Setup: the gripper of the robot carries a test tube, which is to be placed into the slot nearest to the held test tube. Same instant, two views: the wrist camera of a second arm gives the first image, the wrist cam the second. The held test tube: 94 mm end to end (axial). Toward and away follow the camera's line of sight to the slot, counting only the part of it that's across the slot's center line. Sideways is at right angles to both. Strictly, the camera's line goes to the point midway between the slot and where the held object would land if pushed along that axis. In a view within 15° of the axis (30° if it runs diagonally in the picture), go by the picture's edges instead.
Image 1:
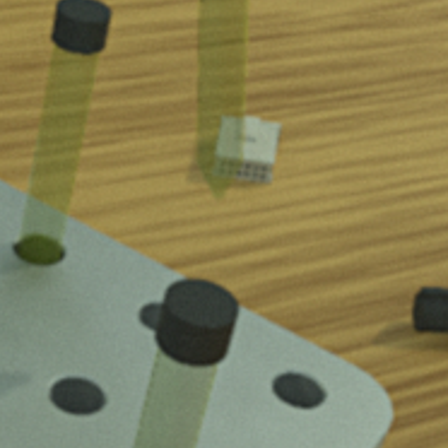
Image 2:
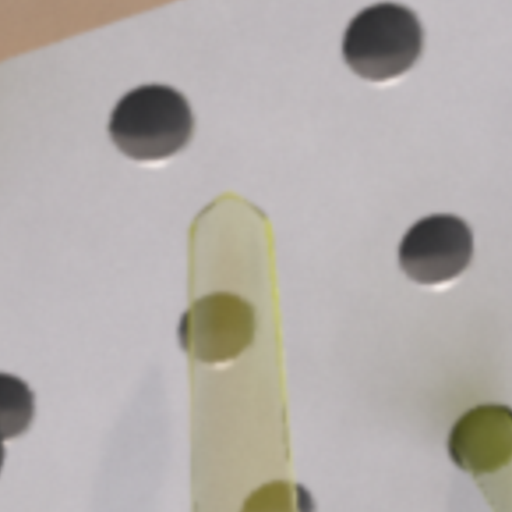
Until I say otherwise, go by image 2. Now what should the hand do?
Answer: Tilt the test tube's tail end 12 degrees right, pivoting on its tip. Move the test tube 4.0 mm left and 1.6 mm away from the camera. Then guide it straight in.
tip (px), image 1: (218, 196)
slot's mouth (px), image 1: (163, 316)
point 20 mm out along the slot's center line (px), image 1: (185, 228)
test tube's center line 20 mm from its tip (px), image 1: (221, 91)
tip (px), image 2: (229, 199)
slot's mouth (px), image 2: (151, 125)
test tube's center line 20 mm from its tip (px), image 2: (234, 307)
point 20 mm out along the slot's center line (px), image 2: (184, 197)
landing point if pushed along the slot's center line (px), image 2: (177, 98)
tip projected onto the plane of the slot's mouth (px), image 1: (186, 320)
